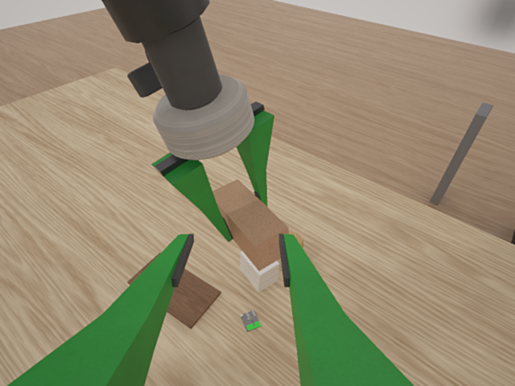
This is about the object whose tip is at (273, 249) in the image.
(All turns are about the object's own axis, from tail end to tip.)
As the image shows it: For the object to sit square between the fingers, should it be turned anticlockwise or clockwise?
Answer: Anticlockwise

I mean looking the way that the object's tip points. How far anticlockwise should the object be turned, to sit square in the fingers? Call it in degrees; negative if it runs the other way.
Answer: -8

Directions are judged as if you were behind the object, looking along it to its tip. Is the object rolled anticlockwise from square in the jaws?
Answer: Yes

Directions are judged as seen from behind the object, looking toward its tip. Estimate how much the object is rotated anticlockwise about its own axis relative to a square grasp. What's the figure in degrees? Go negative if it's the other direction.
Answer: 8

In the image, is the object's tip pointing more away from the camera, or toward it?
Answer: Toward
